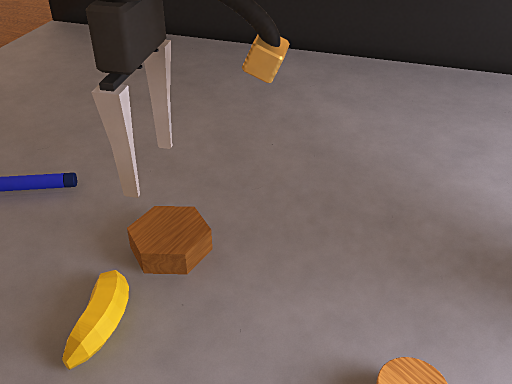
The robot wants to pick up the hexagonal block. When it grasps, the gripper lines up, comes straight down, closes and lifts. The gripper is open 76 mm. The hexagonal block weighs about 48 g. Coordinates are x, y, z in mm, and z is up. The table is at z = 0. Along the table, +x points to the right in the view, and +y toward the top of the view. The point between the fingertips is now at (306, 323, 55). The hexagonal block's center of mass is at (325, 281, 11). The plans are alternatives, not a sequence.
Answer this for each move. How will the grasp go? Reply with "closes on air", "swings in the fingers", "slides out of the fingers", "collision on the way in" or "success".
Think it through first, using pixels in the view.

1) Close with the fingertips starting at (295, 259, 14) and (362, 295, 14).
Open fingertips: (130, 253) and (212, 226)
Their height above the table: 14 mm
Way in: clear.
The fingers overlap it by 9 mm from their tips.
Width at the pads: 62 mm
Once gripped, the pads press on it head-on.
Weight: about 48 g
Center of mass: (170, 238), 5 mm horizontally from the middle of where it's gripped
The pads can hold that.
Answer: success

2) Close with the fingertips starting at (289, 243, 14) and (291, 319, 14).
Open fingertips: (119, 266) and (138, 209)
Their height above the table: 14 mm
Way in: clear.
The fingers overlap it by 9 mm from their tips.
They meet a corner or a slope.
That's too steep for friction to hold.
Answer: slides out of the fingers
